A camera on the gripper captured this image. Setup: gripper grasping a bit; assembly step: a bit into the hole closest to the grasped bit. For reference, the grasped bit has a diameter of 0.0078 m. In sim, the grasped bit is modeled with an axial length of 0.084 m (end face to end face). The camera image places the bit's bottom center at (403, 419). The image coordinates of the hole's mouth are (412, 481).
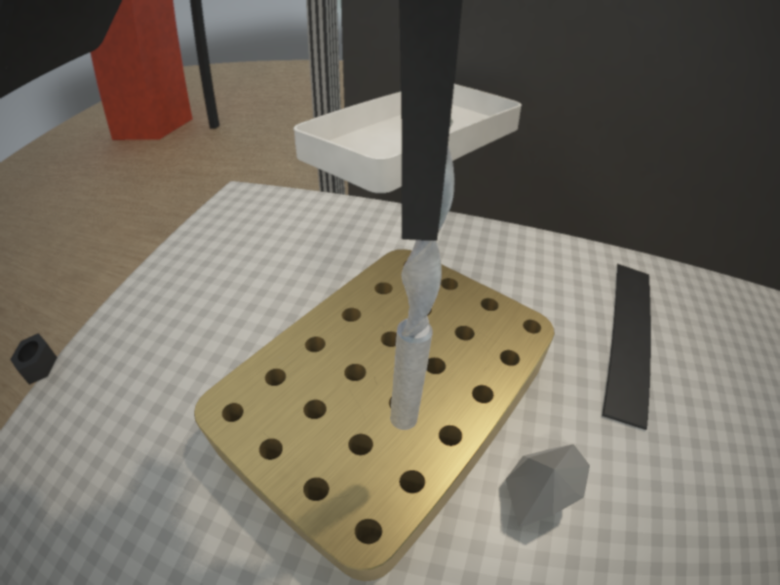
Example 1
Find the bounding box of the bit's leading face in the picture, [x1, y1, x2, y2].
[392, 410, 414, 429]

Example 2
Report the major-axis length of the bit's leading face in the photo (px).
22 px

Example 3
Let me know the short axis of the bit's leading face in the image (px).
18 px

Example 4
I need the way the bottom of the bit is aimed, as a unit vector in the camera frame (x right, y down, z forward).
[-0.04, 0.75, 0.66]

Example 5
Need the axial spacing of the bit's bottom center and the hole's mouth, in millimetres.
33.1 mm

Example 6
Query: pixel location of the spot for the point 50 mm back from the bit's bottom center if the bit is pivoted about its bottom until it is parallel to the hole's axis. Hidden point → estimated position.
(412, 288)

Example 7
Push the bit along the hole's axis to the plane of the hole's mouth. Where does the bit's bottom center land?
(400, 466)

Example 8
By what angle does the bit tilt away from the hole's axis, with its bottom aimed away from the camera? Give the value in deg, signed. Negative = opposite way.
-2

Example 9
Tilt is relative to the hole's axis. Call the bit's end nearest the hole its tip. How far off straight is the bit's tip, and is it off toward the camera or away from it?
2°, toward the camera

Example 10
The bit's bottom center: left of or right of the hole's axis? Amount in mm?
left, 4.7 mm

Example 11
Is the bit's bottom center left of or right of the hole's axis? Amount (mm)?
left, 4.7 mm

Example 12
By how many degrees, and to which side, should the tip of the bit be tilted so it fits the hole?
2° to the right

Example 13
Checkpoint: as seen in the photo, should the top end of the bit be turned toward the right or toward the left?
left

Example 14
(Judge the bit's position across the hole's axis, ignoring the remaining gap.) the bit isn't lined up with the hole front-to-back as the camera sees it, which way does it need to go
forward, toward the camera
